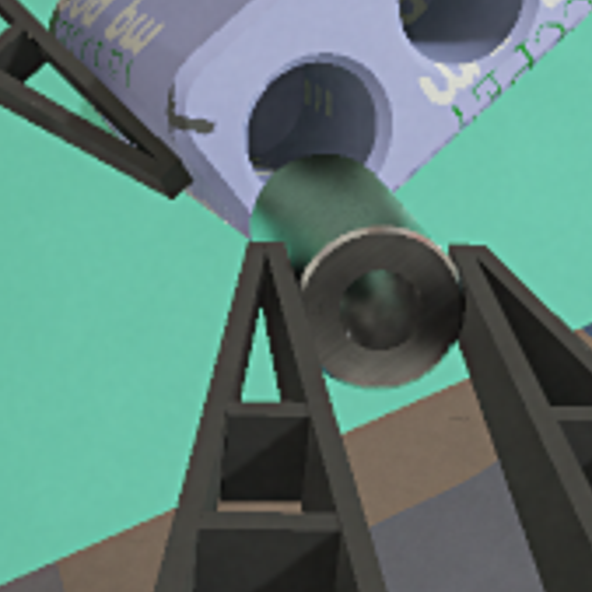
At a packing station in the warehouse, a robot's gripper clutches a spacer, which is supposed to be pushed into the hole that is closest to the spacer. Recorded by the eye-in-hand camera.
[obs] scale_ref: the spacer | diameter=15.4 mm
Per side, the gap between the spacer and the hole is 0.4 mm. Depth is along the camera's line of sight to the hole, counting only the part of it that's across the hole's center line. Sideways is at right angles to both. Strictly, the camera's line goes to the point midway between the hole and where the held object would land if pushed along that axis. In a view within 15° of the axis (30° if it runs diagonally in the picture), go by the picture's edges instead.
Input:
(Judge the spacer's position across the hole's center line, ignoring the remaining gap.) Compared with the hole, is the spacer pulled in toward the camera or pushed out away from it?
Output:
Pulled in

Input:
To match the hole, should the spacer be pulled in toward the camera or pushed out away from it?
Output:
Pushed out

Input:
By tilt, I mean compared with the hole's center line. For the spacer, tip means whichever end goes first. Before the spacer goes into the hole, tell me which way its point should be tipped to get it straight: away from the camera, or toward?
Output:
Toward

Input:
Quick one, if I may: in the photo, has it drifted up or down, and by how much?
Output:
Down, 8.1 mm

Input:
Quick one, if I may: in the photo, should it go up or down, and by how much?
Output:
Up, 8.1 mm

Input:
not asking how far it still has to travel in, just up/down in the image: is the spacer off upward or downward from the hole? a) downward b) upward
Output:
a
